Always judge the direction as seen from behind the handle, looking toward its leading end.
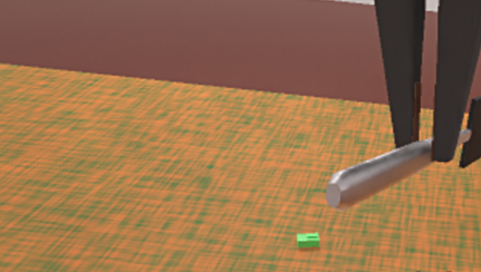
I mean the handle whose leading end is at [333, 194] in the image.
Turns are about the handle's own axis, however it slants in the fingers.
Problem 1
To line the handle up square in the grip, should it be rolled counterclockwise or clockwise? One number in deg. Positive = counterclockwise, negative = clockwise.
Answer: -8
